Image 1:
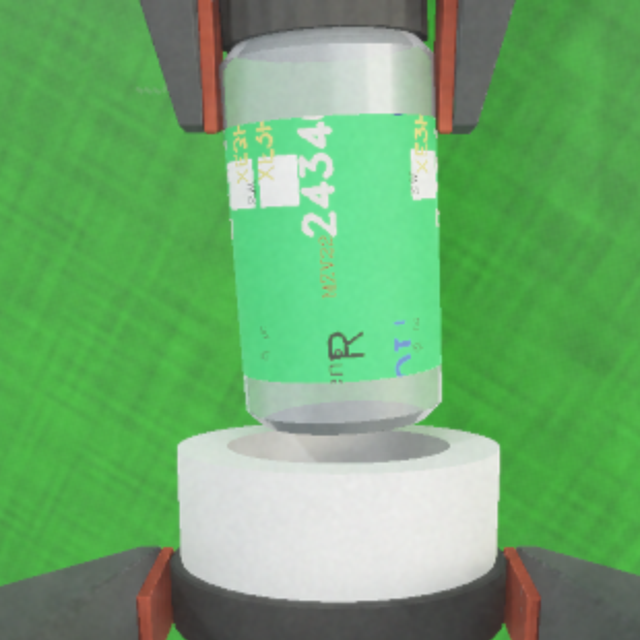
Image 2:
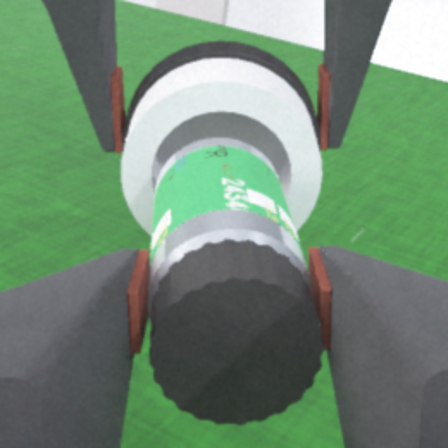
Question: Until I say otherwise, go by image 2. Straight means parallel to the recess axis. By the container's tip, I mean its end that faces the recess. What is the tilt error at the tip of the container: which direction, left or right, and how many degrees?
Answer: Left, 3°

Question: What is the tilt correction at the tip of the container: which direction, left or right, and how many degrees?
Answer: Right, 3°

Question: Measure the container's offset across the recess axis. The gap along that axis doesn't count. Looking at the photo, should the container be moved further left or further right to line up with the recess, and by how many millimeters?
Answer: Further right, 0.8 mm

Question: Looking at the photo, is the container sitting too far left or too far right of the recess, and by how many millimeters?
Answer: Too far left, 0.8 mm

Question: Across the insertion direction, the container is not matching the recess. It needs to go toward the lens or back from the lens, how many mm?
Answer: Toward the lens, 2.4 mm.

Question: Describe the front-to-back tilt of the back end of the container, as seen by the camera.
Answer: Leaning toward the camera
